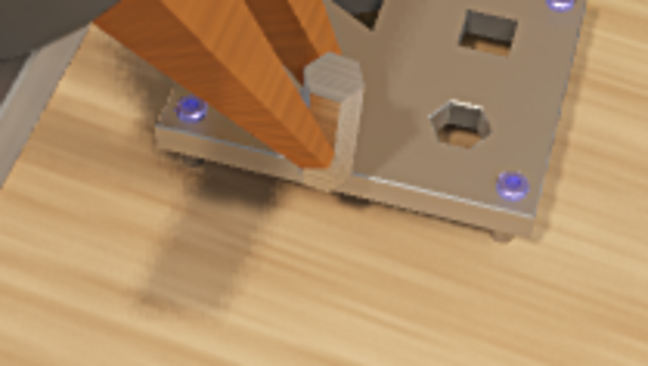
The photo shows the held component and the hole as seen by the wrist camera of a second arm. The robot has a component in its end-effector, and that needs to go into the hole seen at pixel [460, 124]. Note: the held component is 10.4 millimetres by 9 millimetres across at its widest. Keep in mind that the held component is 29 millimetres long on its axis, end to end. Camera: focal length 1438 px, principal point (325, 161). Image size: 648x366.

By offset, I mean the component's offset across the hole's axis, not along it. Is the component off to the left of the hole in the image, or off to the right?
It's off to the left.
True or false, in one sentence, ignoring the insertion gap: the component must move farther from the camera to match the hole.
True, it must move farther from the camera.
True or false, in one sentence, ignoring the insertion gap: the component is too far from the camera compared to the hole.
False, it is not too far from the camera.
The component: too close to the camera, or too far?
Too close
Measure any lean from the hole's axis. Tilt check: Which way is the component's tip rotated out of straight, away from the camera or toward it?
The tip is rotated 7° away from the camera.
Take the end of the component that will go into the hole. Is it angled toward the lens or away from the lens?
Away from the lens
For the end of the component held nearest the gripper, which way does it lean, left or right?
right
